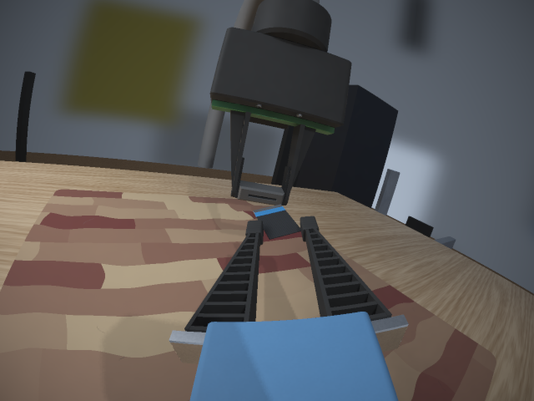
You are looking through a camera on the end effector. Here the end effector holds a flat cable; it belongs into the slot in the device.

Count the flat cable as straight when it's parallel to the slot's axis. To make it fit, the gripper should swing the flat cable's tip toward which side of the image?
Right
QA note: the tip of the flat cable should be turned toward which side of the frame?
Right
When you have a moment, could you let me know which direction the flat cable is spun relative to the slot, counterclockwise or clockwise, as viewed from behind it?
Counterclockwise
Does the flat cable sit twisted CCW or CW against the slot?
It sits twisted 18.4° CCW.
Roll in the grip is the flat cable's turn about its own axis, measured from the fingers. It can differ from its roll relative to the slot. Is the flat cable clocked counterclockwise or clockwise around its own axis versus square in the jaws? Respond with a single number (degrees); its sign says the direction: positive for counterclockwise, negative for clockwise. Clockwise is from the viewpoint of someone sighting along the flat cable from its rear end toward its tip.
-0.8
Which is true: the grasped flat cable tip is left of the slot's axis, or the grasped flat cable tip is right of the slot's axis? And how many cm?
right, 0.1 cm
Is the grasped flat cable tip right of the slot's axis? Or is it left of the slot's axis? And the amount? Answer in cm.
right, 0.1 cm
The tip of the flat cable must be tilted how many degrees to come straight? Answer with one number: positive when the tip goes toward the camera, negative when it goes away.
-4.5°
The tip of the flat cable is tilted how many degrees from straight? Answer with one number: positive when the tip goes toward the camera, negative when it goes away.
+4.5°
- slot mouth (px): [262, 197]
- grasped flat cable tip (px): [267, 207]
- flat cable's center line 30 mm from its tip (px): [280, 227]
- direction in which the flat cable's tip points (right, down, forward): [-0.31, -0.42, 0.86]
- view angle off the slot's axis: 24.2°
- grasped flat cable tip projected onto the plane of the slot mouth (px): [264, 199]
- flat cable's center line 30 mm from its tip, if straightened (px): [272, 227]
